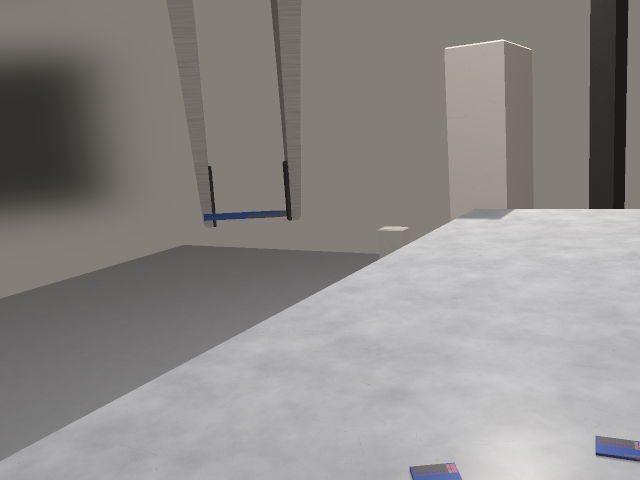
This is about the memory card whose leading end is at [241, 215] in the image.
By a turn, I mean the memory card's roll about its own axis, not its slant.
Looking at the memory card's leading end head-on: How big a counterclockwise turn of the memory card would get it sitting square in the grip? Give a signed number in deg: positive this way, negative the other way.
2

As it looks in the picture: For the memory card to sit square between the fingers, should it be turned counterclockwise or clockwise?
counterclockwise
